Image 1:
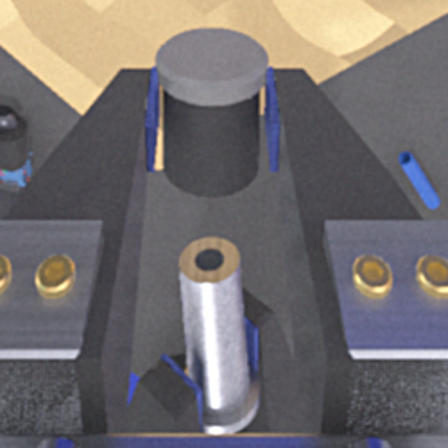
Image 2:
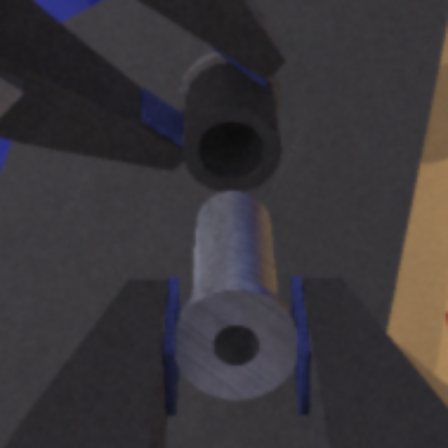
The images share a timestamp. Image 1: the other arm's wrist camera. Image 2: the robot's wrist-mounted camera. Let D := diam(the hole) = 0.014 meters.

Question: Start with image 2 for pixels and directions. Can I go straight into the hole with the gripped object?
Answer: Not yet. Swing the gripped object's tail end 7° further from the camera, pivoting on its tip. Then slide it straight in.
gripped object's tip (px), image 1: (209, 259)
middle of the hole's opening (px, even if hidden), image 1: (210, 163)
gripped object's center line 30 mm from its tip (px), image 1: (219, 379)
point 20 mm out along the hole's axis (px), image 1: (209, 242)
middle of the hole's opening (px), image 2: (231, 152)
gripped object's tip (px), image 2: (233, 224)
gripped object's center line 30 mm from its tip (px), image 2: (235, 329)
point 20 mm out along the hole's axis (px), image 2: (233, 209)
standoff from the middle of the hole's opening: 24.5 mm
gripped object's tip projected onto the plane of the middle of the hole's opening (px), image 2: (231, 152)
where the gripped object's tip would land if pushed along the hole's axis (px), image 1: (210, 163)
